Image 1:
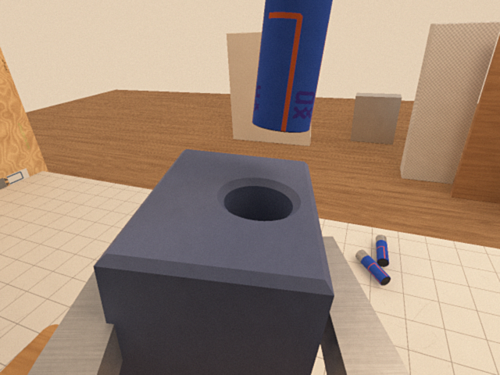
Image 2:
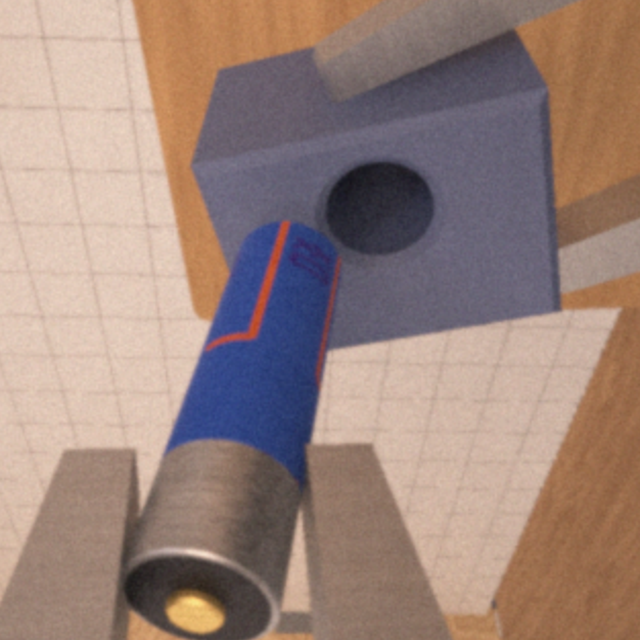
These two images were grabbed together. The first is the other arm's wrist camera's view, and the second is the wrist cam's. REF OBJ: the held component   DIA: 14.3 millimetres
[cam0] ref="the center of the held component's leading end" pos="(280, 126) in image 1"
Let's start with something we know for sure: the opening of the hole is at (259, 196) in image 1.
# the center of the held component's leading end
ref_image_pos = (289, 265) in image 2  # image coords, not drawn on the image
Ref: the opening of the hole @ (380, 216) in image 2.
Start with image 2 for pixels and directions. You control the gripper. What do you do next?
Swing the held component's tail end 7° to the right, pivoting on its leading end. Shift the held component 13 mm to the right and 1 mm away from the viewer. Then guide it straight in.
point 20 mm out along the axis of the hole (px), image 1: (268, 111)
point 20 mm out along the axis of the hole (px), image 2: (388, 298)
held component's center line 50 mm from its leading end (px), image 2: (197, 603)
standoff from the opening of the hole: 13 mm
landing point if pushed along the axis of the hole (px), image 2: (292, 213)
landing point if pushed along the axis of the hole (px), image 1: (274, 174)
